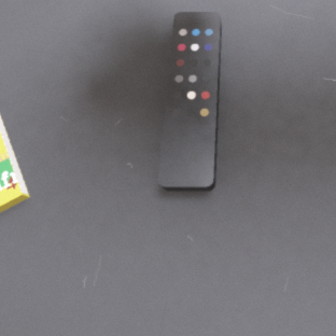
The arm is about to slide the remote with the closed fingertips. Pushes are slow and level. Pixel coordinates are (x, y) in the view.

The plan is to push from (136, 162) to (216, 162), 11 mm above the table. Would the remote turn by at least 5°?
Yes
